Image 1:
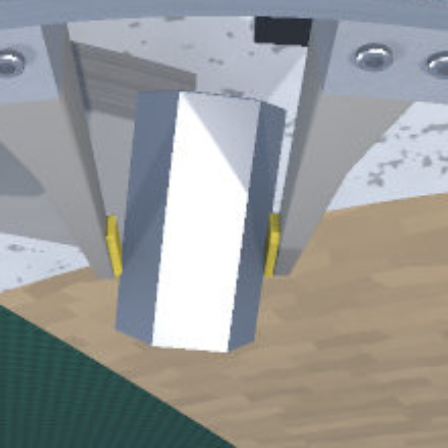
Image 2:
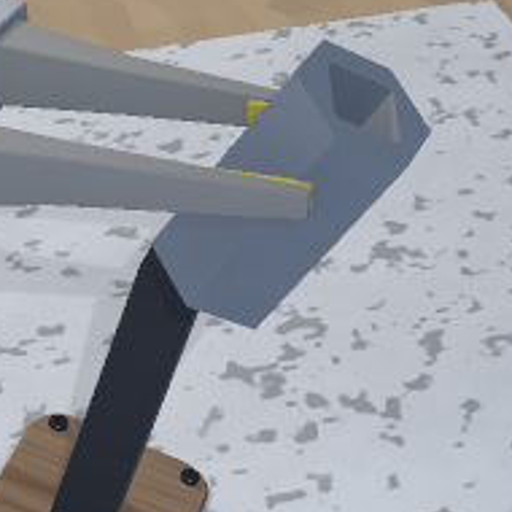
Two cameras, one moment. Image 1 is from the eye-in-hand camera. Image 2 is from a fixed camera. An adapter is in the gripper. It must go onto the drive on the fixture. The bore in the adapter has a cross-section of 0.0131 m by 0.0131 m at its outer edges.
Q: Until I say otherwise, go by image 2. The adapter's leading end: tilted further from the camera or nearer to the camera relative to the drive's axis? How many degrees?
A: 6° further

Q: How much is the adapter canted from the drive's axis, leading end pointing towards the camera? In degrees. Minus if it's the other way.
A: -6

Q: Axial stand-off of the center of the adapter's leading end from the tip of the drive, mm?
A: 11.8 mm

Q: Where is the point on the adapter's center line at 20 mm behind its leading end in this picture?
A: (277, 200)

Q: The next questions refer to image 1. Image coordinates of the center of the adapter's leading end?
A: (213, 99)

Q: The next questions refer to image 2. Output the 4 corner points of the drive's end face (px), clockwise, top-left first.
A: (158, 233), (219, 259), (201, 294), (138, 267)

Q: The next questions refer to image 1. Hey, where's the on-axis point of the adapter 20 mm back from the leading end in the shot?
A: (200, 201)

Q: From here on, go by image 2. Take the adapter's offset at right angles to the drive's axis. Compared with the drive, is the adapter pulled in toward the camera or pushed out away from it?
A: Pulled in

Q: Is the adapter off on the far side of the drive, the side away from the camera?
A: No

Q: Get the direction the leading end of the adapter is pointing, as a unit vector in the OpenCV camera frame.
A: [-0.59, 0.59, 0.55]

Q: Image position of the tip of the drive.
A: (179, 263)

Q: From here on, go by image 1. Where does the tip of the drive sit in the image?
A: (291, 31)

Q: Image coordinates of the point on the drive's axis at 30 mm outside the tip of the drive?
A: (287, 183)

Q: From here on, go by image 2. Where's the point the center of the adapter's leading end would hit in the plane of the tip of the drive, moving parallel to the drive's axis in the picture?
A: (198, 317)

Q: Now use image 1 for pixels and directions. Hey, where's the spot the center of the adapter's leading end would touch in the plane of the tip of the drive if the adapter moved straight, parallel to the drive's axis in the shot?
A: (215, 44)

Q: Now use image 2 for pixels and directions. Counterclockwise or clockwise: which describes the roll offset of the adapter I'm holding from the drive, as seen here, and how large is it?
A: Counterclockwise, 23°.

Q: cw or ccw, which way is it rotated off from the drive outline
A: ccw

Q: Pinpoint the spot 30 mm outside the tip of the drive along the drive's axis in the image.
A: (227, 136)

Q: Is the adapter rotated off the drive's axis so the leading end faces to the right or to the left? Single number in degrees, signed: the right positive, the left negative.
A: -15

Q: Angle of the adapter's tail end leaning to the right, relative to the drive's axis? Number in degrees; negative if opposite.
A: 15

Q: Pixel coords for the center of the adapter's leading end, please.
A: (217, 268)

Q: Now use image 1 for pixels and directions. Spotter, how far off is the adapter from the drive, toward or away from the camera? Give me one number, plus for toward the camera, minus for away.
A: -7.2 mm

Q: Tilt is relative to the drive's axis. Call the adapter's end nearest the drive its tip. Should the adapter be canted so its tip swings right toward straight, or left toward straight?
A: Left

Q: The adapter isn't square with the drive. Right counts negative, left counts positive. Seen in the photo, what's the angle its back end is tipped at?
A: 5°
